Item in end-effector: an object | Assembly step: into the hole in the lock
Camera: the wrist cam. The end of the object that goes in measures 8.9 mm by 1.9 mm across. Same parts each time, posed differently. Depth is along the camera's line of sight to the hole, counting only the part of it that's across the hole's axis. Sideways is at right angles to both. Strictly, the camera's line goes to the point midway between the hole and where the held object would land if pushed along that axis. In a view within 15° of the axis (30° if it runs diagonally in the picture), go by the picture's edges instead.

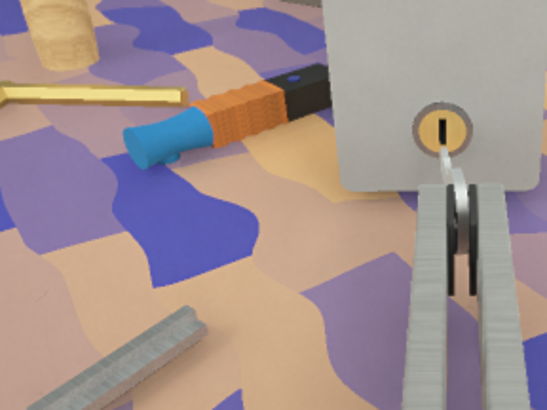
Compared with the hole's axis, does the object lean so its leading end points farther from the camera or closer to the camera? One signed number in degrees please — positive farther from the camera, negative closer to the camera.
2
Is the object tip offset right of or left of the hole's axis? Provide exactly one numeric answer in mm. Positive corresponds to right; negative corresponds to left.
0.3
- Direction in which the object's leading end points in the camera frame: [-0.13, -0.49, 0.86]

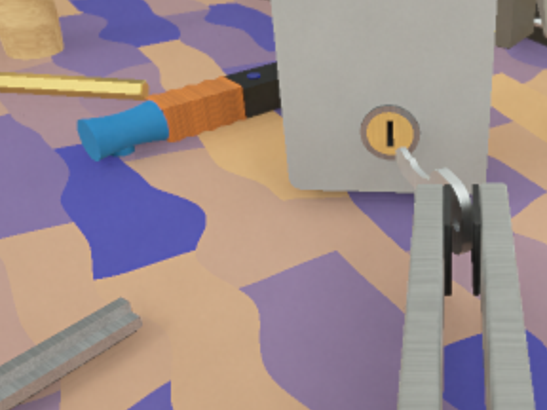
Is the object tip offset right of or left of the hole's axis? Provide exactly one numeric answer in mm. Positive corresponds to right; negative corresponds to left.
3.6
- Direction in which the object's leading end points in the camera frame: [-0.44, -0.48, 0.76]

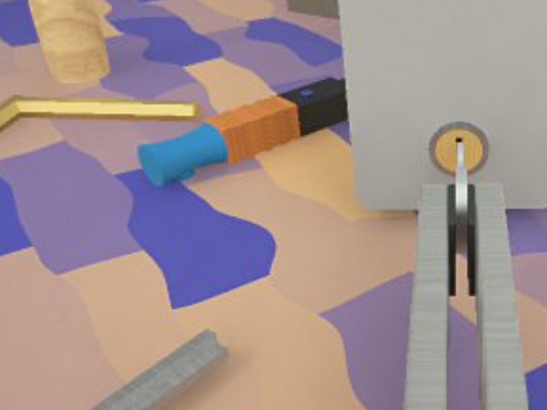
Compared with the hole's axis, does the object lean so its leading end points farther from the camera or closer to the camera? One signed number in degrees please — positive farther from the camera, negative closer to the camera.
0
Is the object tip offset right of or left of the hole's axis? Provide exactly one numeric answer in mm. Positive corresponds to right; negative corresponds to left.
0.3
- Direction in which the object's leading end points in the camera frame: [-0.01, -0.53, 0.85]

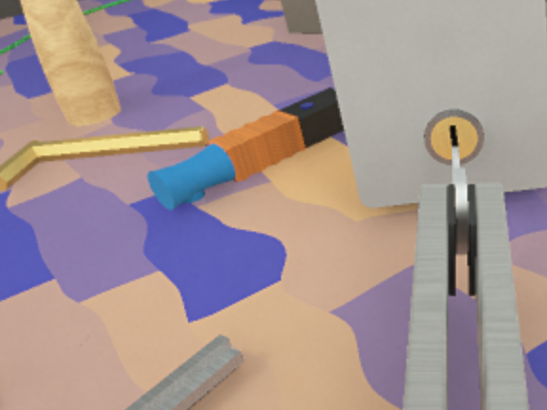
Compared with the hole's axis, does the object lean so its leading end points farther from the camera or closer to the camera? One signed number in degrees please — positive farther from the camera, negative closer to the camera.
1
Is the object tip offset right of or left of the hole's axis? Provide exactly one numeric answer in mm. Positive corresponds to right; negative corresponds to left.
0.0
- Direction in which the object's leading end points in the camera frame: [-0.05, -0.49, 0.87]

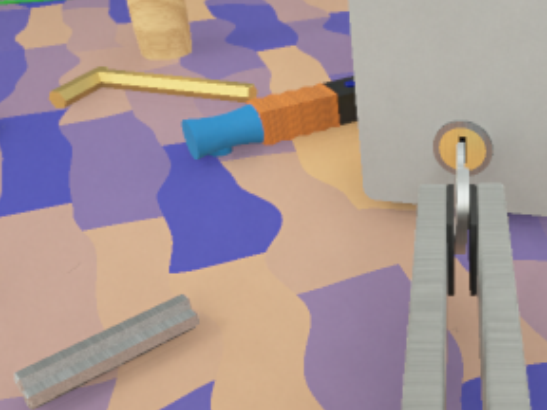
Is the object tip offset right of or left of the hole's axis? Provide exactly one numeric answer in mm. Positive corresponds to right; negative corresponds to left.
-0.8
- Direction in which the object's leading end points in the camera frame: [-0.01, -0.53, 0.85]
